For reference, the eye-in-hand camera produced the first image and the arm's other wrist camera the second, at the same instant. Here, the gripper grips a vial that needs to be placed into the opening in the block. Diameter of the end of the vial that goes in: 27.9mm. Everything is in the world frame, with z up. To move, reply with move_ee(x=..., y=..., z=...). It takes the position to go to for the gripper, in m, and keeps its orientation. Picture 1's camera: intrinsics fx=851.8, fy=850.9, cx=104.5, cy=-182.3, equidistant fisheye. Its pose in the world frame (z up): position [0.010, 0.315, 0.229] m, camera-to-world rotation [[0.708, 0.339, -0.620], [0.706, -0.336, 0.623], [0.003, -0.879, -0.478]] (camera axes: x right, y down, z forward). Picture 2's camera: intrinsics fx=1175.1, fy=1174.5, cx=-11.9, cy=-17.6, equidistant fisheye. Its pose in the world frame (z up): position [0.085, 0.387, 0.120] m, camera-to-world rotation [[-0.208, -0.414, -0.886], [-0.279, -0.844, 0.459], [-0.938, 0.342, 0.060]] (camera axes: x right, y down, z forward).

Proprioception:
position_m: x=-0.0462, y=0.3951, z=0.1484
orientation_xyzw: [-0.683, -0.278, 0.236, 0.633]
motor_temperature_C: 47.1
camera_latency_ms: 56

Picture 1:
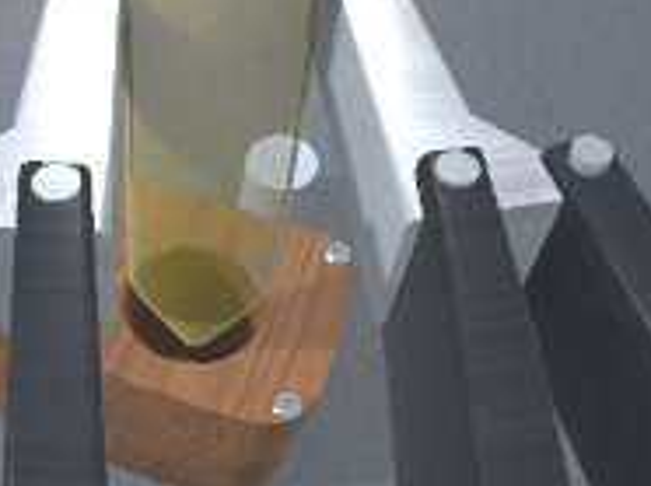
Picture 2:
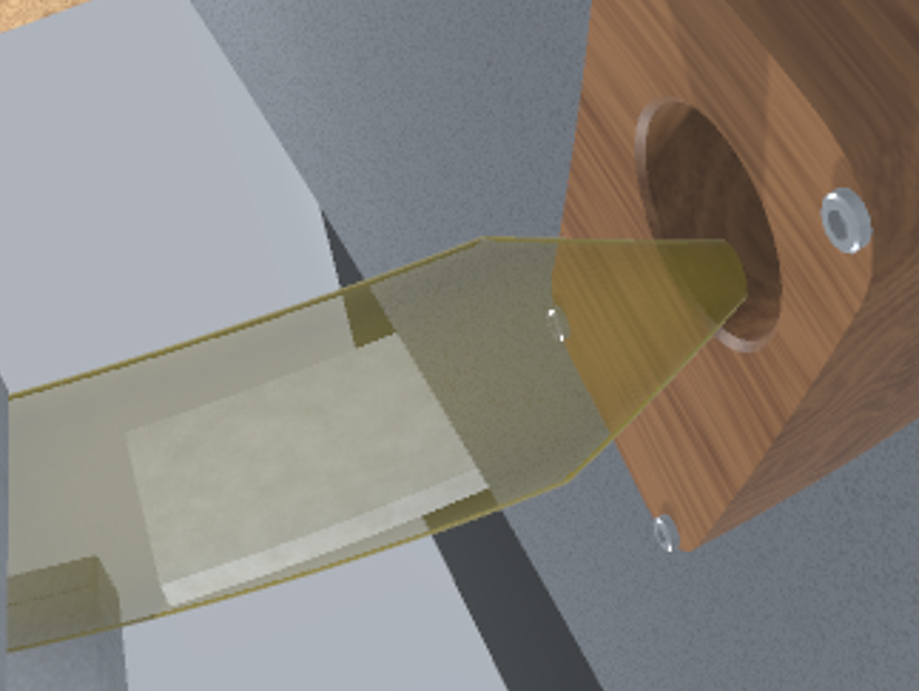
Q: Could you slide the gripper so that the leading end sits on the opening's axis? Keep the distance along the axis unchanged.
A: move_ee(x=-0.0514, y=0.4012, z=0.1484)
